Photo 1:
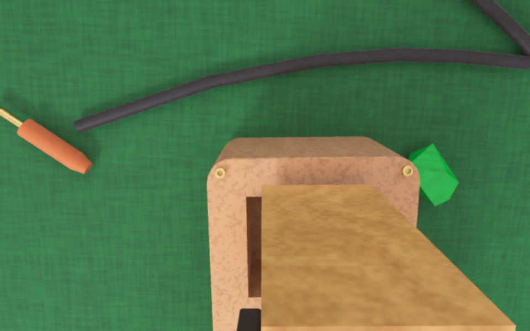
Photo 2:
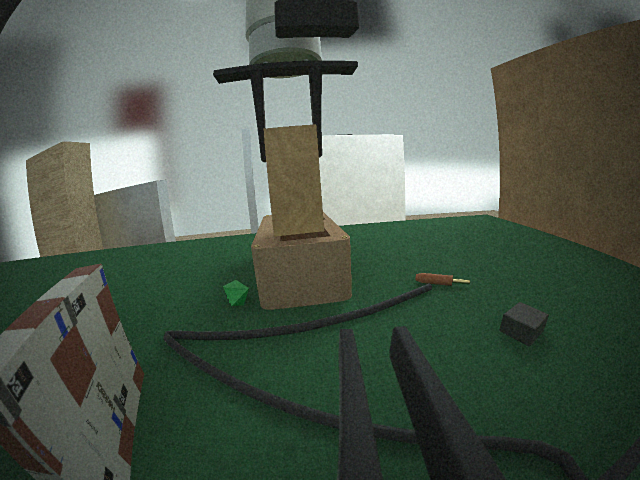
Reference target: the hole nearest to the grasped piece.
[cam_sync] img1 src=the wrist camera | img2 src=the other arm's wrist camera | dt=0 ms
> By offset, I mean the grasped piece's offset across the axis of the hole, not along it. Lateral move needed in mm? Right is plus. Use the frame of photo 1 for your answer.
-6.7 mm
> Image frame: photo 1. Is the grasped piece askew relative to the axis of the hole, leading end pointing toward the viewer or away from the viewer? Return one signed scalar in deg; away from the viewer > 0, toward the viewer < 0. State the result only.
-0.4
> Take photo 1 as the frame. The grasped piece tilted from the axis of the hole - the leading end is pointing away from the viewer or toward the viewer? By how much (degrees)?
0.4° toward
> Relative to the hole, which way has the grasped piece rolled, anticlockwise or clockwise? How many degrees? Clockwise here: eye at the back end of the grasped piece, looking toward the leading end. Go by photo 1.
0.6° clockwise
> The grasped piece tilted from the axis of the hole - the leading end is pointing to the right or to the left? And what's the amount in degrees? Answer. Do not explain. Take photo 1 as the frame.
0.3° left
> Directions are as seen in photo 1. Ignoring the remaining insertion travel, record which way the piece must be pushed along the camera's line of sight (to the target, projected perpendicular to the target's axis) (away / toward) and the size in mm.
Away, 5.7 mm
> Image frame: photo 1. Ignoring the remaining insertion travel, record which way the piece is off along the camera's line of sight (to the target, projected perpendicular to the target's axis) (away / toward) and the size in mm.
Toward, 5.7 mm
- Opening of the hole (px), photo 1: [301, 248]
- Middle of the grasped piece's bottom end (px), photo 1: [315, 237]
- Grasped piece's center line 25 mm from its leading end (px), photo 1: [325, 266]
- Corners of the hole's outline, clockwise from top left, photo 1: [246, 196], [357, 195], [353, 296], [248, 297]
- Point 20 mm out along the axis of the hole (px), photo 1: [306, 271]
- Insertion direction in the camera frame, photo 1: [0.00, -0.21, 0.98]
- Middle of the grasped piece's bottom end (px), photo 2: [298, 228]
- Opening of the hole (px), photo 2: [303, 233]
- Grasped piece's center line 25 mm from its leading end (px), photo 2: [295, 200]
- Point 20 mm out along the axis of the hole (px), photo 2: [301, 211]
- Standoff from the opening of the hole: 6.2 mm
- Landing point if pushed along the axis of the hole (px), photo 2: [298, 235]
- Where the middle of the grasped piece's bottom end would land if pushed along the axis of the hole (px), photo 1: [313, 231]
